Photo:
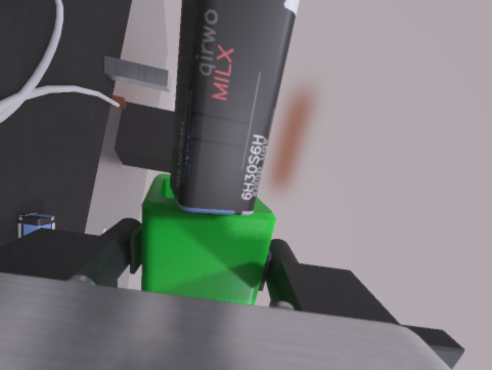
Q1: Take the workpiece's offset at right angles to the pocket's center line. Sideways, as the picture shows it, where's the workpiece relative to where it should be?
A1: Too far right

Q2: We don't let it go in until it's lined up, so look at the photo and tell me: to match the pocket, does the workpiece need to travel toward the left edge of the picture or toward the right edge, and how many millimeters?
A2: Toward the left edge, 4.7 mm

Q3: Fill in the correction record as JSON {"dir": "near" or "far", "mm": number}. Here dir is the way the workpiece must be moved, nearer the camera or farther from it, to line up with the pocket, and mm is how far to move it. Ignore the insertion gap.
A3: {"dir": "far", "mm": 15.1}

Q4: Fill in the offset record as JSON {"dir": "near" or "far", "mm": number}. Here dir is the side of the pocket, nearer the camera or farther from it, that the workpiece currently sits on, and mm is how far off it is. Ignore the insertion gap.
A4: {"dir": "near", "mm": 15.1}
